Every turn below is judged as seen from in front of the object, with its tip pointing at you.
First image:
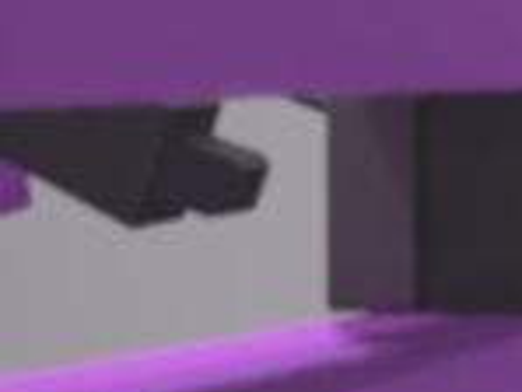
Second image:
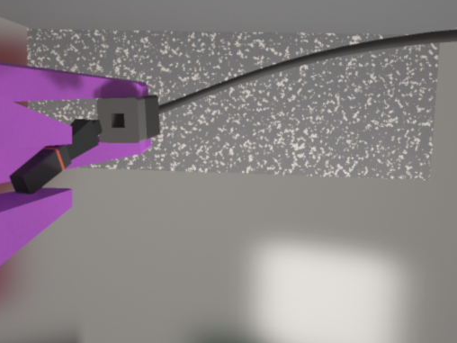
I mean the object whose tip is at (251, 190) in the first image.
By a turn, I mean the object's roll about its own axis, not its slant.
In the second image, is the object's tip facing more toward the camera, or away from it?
Away

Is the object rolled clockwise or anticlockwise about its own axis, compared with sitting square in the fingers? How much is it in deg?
Anticlockwise, 2 degrees
